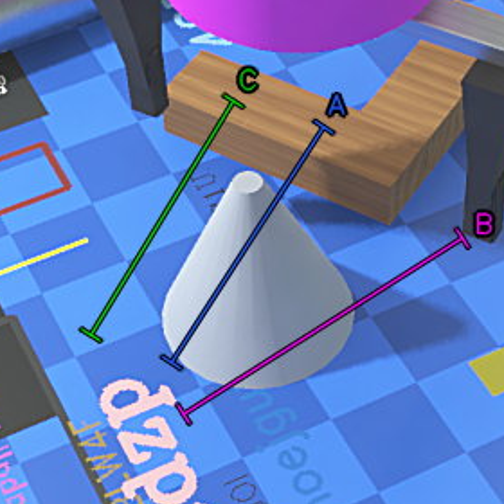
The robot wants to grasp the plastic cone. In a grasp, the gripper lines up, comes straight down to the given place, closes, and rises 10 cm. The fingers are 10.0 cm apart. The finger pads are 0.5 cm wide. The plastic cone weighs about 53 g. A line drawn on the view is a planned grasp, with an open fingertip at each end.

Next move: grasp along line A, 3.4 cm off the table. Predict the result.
It's held firmly, and lifts cleanly.
